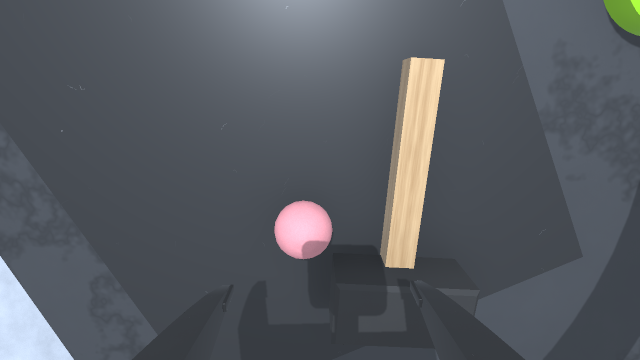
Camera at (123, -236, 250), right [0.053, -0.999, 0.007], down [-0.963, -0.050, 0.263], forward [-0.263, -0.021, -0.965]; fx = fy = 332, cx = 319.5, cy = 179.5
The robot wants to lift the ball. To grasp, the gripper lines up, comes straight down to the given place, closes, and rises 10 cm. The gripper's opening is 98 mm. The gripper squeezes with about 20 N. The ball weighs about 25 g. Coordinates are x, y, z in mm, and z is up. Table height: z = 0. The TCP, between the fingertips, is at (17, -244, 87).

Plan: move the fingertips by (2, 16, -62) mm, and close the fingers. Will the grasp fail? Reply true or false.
false

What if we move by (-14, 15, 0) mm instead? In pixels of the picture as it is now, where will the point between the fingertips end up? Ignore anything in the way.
(294, 307)

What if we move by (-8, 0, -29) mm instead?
(321, 271)

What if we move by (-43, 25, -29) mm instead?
(280, 316)

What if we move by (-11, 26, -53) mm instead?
(284, 255)
